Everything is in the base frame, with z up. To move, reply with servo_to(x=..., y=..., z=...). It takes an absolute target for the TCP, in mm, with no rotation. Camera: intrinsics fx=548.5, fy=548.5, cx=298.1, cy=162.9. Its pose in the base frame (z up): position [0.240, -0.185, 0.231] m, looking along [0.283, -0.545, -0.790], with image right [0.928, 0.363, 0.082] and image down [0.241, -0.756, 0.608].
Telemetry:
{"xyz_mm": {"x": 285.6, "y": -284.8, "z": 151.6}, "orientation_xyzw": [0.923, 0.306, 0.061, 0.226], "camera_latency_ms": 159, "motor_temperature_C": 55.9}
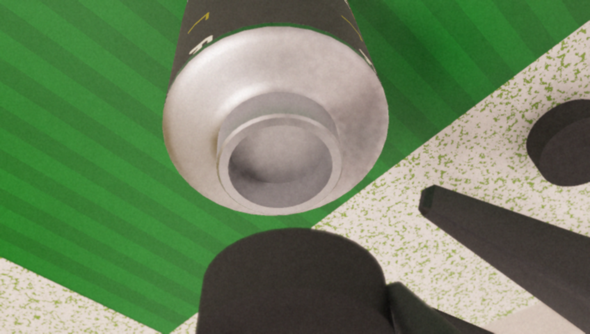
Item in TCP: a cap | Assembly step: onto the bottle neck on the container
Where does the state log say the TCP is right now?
{"x": 285.6, "y": -284.8, "z": 151.6}

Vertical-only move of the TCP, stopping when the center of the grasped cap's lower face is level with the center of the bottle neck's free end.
servo_to(x=285.6, y=-284.8, z=106.4)
